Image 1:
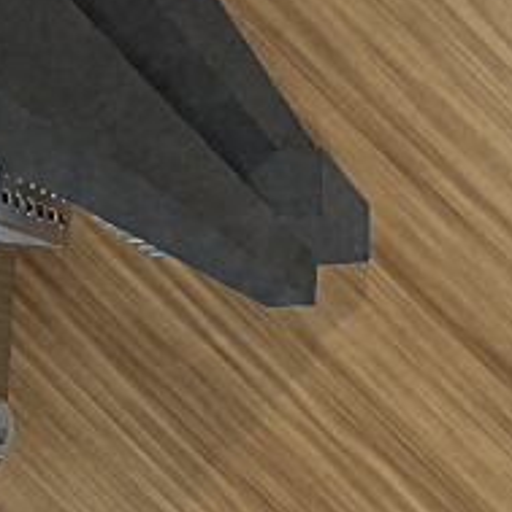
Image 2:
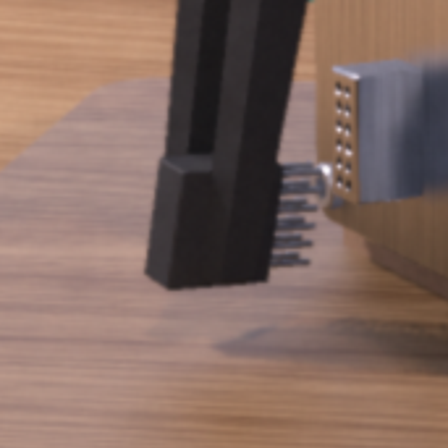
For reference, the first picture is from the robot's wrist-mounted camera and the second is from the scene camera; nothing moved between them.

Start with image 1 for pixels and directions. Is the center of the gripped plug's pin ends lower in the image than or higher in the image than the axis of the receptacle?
lower
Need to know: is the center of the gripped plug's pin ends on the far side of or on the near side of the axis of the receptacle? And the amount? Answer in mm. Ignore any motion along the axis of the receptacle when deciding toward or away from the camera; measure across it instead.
9.9 mm to the far side
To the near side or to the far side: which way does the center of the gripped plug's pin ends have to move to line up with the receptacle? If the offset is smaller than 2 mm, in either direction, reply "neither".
near side
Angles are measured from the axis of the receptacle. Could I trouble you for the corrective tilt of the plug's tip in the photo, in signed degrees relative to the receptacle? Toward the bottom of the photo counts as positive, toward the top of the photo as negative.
-8°
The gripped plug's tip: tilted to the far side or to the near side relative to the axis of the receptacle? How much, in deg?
5° to the far side
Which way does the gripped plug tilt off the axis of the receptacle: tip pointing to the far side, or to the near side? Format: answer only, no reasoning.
far side
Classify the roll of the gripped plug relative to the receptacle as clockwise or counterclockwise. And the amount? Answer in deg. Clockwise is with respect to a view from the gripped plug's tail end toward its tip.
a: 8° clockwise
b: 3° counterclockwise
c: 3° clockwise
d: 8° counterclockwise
a
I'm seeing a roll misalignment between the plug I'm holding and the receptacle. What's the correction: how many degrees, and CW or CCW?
8° CCW
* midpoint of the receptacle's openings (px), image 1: x=37, y=195
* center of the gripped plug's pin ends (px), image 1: x=125, y=222
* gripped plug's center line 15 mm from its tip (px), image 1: x=267, y=213
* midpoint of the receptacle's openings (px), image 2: x=343, y=136
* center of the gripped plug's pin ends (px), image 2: x=310, y=213
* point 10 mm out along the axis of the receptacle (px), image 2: x=276, y=145
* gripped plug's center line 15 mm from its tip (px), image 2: x=215, y=220
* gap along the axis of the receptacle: 4.9 mm
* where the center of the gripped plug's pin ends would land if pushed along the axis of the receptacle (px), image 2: x=343, y=208
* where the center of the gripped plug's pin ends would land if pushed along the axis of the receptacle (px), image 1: x=77, y=217
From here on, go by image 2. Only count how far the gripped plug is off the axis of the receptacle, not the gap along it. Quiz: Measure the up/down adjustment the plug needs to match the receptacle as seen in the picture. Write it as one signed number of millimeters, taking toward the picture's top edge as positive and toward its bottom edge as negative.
+9.5 mm
